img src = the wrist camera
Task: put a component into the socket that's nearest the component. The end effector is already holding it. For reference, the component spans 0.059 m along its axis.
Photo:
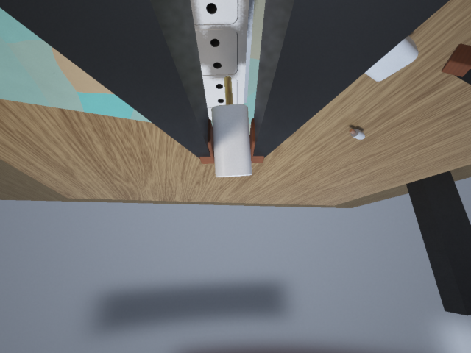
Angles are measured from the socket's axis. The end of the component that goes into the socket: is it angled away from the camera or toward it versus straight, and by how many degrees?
Toward the camera, 21°

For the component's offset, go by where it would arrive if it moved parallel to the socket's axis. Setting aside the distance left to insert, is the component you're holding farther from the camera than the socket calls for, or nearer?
Nearer

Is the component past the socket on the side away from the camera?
No

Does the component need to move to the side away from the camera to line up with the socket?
Yes

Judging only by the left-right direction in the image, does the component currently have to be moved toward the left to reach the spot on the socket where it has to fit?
Yes

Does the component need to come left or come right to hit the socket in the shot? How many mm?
Left, 7.6 mm

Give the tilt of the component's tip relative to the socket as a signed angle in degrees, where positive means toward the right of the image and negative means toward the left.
-2°

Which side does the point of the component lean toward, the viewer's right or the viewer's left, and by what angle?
The viewer's left, 2°
